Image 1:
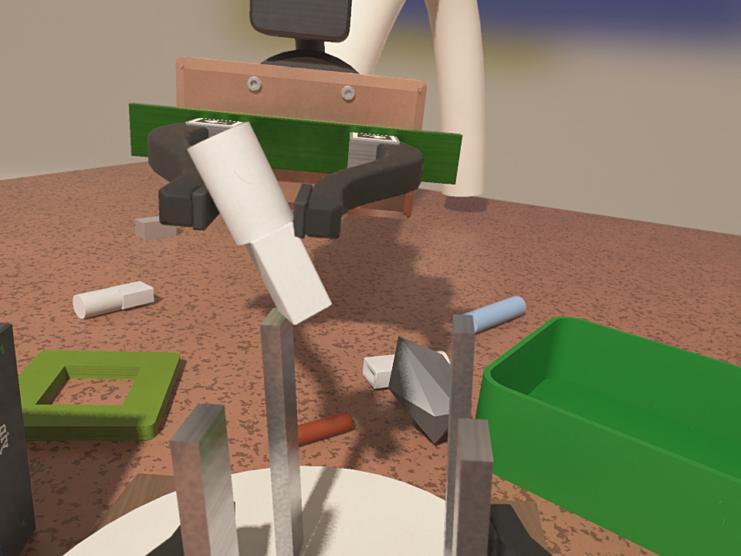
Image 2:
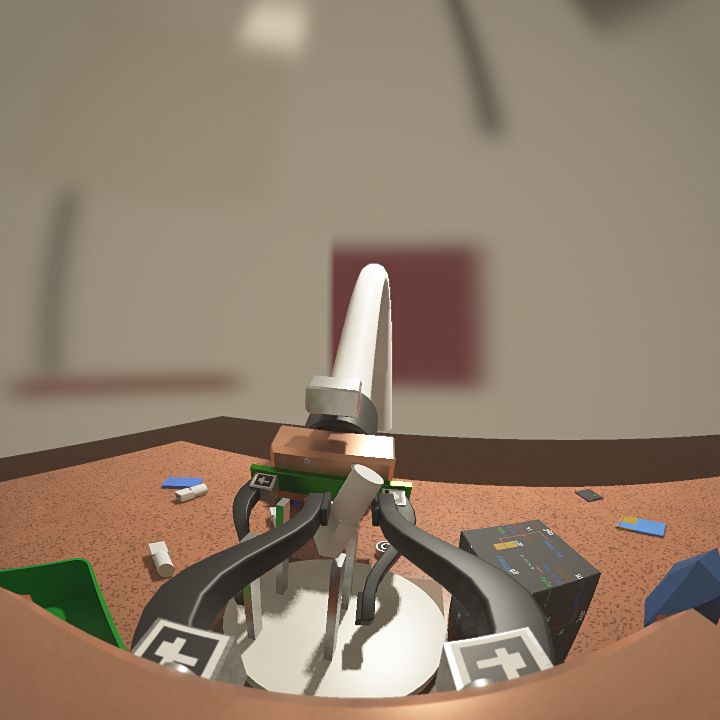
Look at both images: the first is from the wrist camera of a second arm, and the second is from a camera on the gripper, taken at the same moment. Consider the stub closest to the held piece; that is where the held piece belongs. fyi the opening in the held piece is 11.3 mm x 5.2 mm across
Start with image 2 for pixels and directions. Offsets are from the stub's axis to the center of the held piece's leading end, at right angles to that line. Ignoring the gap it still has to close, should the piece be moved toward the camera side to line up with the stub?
Yes
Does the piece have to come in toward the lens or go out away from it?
in
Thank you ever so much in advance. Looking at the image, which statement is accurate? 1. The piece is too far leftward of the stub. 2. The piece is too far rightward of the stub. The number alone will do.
1
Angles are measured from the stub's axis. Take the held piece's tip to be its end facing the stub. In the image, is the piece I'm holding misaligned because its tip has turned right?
No
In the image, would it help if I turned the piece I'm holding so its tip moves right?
Yes
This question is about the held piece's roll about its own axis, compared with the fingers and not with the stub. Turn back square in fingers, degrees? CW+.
+21°
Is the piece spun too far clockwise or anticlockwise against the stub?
anticlockwise
